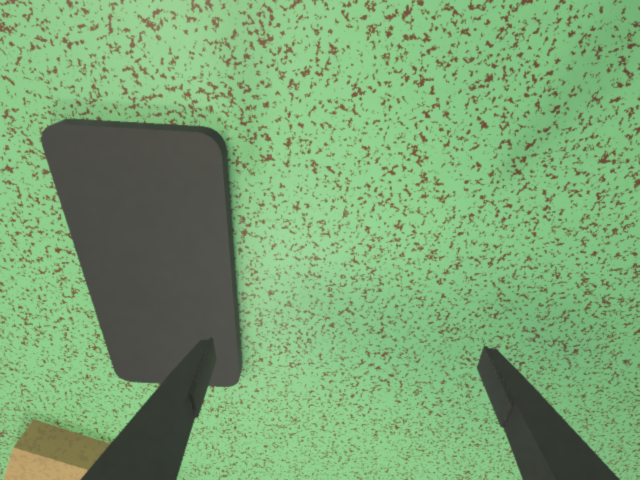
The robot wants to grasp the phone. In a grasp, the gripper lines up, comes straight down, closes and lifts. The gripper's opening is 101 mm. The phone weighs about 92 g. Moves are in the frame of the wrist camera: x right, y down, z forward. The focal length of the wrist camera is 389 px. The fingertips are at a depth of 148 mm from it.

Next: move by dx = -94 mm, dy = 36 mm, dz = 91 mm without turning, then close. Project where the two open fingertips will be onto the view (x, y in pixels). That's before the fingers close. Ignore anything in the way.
[102, 365] and [265, 370]

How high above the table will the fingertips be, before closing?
6 mm

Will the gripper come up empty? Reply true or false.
false
